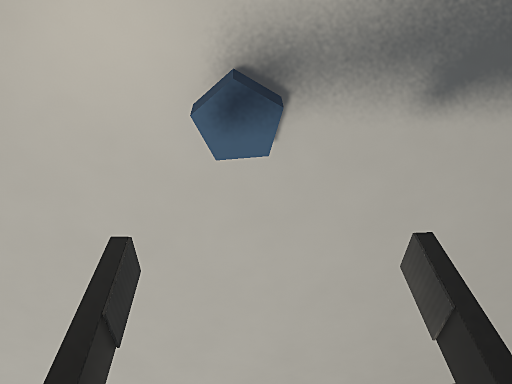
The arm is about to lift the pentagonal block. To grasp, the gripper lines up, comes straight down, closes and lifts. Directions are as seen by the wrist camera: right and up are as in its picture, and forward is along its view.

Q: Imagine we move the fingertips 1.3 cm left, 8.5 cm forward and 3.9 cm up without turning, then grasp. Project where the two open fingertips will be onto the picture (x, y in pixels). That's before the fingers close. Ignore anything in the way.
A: [162, 164] and [326, 162]

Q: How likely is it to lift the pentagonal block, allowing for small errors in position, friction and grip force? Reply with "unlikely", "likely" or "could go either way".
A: could go either way

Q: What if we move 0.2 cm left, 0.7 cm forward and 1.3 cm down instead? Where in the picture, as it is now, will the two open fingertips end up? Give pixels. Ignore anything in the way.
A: [136, 286] and [392, 281]

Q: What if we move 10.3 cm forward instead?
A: [189, 226] and [340, 224]

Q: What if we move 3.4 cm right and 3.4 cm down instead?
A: [230, 348] and [497, 342]

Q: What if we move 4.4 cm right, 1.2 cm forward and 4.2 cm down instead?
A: [256, 353] and [500, 347]
